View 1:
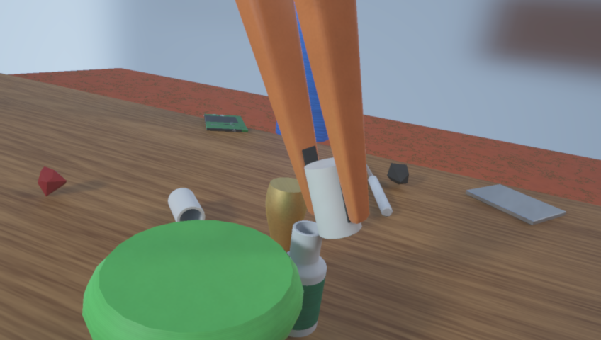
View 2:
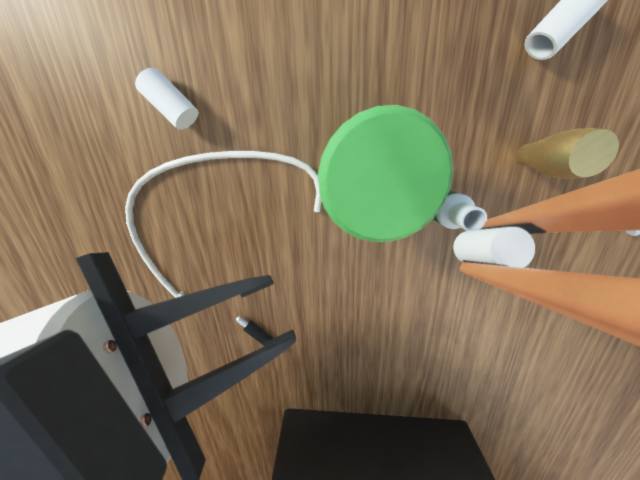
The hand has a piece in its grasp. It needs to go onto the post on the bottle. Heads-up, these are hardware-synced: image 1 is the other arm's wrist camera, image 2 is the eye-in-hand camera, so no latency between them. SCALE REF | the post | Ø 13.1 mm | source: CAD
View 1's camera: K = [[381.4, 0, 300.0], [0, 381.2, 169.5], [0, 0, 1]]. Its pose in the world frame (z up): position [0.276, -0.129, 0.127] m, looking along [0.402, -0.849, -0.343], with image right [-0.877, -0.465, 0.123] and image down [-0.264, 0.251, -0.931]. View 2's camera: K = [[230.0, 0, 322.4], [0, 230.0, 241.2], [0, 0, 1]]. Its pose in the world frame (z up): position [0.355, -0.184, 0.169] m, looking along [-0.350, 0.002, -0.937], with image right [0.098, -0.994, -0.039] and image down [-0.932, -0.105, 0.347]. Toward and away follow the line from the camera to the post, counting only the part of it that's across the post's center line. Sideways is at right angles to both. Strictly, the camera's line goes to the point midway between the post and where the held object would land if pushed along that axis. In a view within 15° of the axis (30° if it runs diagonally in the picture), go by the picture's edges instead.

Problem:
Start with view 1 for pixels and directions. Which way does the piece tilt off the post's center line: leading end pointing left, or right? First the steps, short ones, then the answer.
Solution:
Leading end at (340, 230)
20 mm back along its center line: (330, 183)
If it were straight, that would be at (348, 184)
The difference has a component of 17.8 px left
At about 2.58 px/mm, that's 17.8 / 2.58 = 6.9 mm
Its back end leans asin(6.9 / 20) = 20° that way, so its leading end points right
So: right

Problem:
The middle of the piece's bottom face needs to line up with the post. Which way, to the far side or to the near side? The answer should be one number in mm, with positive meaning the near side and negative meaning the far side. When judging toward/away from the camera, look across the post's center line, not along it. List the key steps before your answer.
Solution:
View 1: leading end at (340, 230), post at (308, 227)
View 2: leading end at (470, 247), post at (474, 220)
Let g be the gap along the axis, d the offset away from view 1's camera, and s the offset to the right in view 1
s ≈ 13.1 mm
In view 1 it looks 1.0 mm out along the axis: 0.88 g + 0.48 d - 0.02 s = 1.0
In view 2 it looks 13.3 mm across the axis (down is positive): -0.6 d + 0.8 s = 13.3
Solving: g = 4.0 mm, d = -4.7 mm
So: -4.7

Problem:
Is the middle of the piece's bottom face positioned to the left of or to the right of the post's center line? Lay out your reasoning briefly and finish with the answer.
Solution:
Leading end at (340, 230), post at (308, 227)
Gap along the axis ≈ 4.1 mm
Pushed straight on, it lands at (338, 238)
Its miss has a component of 31.6 px right
Scale that way ≈ 2.42 px/mm
Offset = 31.6 / 2.42 = 13.1 mm
So: right

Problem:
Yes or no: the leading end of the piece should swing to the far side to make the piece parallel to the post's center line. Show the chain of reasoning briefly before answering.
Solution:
If it were straight, the piece would be seen about 62° from end-on
It's seen about 68° from end-on
Its back end leans 68 - 62 = 6° to the far side, so its leading end points to the near side
So: yes
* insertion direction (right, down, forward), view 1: [-0.12, 0.93, 0.34]
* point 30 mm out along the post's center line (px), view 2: (517, 239)
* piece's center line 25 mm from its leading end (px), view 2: (506, 248)
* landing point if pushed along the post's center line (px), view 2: (466, 244)
